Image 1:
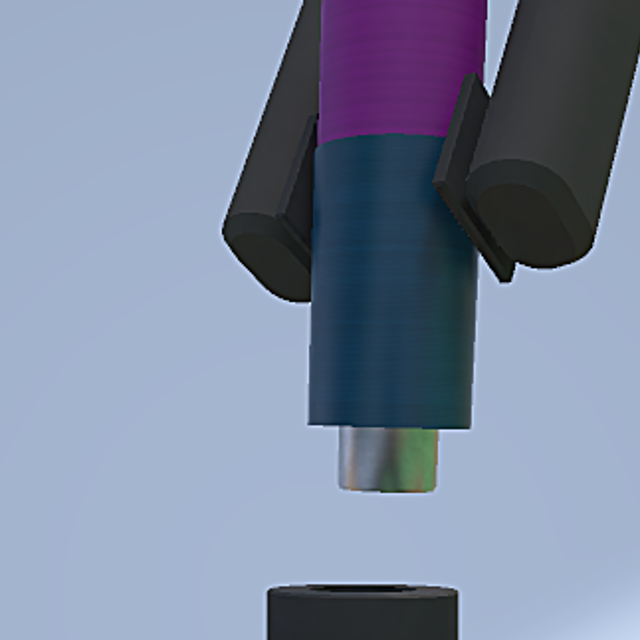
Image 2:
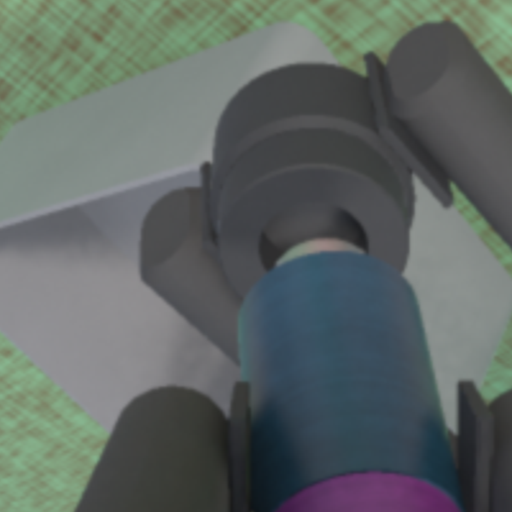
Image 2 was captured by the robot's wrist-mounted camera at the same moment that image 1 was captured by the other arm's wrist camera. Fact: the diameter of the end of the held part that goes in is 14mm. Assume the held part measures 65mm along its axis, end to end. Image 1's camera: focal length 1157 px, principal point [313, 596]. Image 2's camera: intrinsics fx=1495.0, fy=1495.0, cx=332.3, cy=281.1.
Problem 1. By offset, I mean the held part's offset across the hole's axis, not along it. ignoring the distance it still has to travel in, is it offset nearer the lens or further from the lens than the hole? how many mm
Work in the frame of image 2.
nearer the lens, 4.4 mm
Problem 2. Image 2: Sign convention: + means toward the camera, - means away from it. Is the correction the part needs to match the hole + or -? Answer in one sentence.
The correction is -.
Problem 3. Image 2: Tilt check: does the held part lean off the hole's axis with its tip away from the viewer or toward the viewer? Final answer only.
toward
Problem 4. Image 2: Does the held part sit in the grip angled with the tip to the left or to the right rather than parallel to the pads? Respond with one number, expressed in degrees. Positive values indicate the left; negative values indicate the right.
+4
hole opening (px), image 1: [362, 589]
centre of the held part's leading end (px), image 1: [386, 489]
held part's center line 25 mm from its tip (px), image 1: [393, 307]
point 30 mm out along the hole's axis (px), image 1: [363, 371]
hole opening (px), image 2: [313, 248]
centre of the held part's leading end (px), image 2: [322, 279]
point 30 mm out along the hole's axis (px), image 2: [317, 386]
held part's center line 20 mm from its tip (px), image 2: [338, 384]
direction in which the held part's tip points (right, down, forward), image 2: [-0.10, -0.62, 0.78]
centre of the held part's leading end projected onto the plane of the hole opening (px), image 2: [320, 221]
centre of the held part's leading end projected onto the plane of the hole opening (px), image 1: [386, 587]
